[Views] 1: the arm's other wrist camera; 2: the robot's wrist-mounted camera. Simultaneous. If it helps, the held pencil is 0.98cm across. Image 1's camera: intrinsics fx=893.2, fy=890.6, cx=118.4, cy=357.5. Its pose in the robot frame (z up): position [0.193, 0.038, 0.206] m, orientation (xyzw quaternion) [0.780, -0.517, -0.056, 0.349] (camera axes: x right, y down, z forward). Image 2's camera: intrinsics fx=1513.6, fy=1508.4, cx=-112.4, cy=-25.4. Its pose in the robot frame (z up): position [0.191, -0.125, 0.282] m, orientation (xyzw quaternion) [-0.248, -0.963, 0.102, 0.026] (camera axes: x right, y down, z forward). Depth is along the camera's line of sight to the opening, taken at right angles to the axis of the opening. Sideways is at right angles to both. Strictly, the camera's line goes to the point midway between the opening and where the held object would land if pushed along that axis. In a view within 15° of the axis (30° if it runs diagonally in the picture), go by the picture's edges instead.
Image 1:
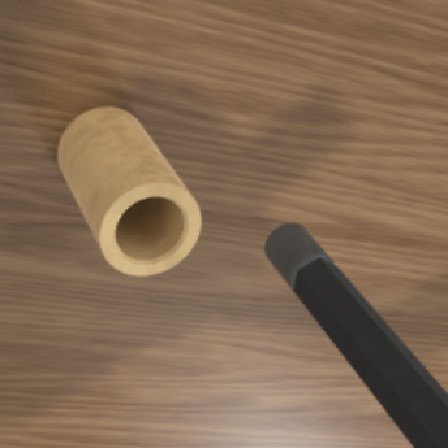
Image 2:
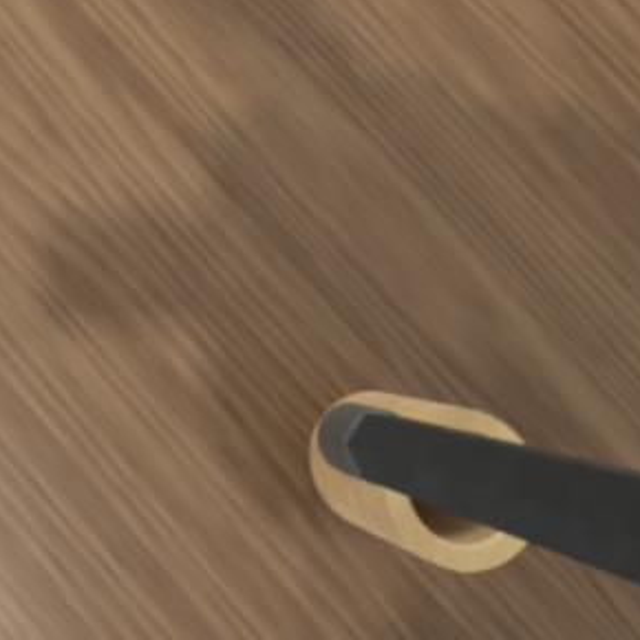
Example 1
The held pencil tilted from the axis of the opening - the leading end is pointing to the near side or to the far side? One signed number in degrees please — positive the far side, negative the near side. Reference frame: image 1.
0
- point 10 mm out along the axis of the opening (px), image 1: [165, 253]
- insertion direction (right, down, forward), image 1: [-0.27, -0.60, 0.75]
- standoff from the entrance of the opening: 18.4 mm
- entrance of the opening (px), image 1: [151, 230]
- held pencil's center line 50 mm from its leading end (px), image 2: [488, 479]
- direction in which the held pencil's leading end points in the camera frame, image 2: [0.00, 0.21, 0.98]
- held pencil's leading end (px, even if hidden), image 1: [284, 241]
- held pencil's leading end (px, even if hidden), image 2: [350, 438]
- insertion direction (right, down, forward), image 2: [0.00, 0.21, 0.98]
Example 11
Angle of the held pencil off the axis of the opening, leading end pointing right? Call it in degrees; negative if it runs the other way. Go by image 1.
0
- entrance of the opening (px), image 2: [463, 488]
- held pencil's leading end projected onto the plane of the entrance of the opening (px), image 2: [313, 427]
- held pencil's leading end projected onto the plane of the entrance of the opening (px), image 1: [250, 199]
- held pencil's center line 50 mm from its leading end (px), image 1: [407, 391]
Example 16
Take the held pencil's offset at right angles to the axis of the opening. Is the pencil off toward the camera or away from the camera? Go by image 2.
toward the camera
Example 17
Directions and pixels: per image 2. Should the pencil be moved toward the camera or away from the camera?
away from the camera
